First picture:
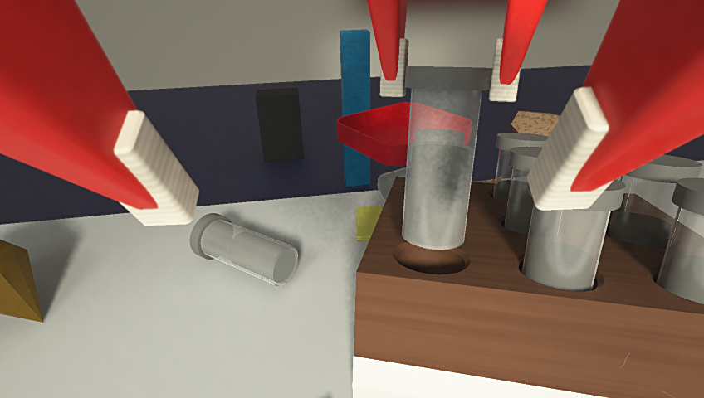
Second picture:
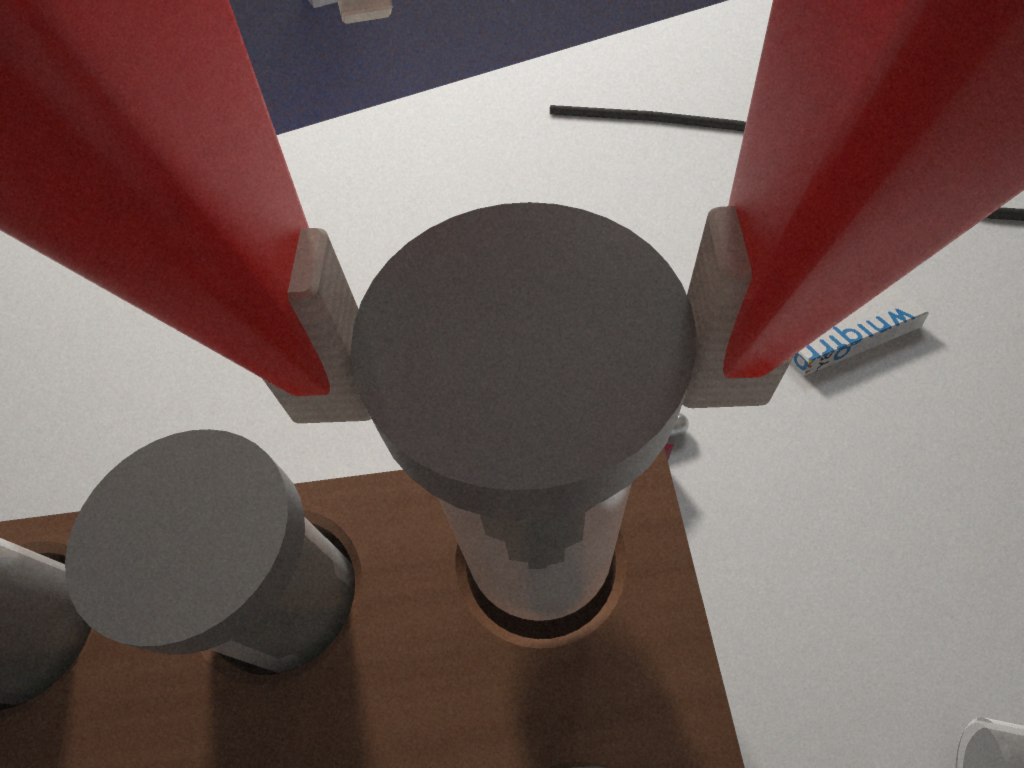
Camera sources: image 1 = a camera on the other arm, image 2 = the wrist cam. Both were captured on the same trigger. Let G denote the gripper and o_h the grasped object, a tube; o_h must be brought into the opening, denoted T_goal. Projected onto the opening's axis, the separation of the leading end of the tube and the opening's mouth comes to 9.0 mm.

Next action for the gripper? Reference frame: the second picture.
It's lined up and straight, so slide it straight in.
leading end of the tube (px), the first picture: (432, 238)
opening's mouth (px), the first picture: (430, 255)
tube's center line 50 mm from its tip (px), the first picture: (442, 130)
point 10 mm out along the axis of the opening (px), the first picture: (432, 236)
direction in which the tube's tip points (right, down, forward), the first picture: [-0.02, 0.95, 0.31]
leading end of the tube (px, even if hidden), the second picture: (539, 546)
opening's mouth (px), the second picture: (540, 557)
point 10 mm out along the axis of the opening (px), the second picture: (539, 543)
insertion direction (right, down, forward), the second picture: [0.06, 0.50, 0.86]
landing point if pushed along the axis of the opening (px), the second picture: (540, 558)
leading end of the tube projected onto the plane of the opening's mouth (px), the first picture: (430, 255)
